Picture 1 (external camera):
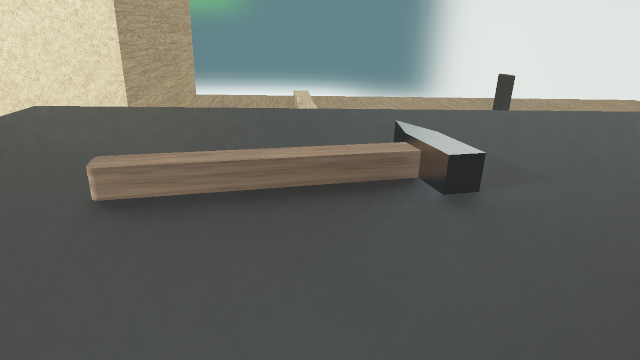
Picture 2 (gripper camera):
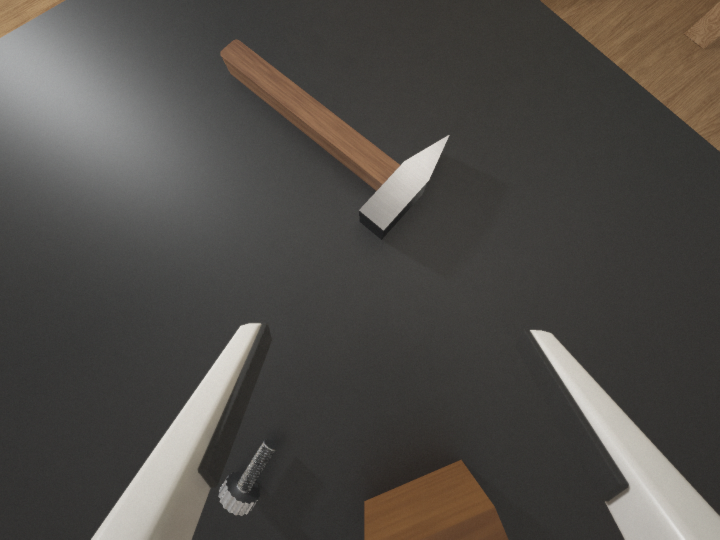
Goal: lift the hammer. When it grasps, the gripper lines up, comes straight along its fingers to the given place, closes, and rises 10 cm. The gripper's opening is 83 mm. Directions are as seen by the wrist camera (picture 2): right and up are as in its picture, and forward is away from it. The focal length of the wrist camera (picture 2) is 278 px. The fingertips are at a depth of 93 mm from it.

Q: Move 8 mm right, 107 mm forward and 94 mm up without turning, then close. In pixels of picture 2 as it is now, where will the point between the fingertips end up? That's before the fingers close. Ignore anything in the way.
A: (387, 168)

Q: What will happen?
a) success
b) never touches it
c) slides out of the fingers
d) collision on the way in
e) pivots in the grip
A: c

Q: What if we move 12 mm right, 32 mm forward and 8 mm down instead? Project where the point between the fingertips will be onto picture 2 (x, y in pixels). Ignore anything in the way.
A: (410, 336)

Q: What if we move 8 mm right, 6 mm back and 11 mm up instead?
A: (422, 304)

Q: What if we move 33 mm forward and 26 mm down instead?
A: (384, 375)

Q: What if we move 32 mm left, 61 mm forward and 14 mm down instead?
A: (321, 333)
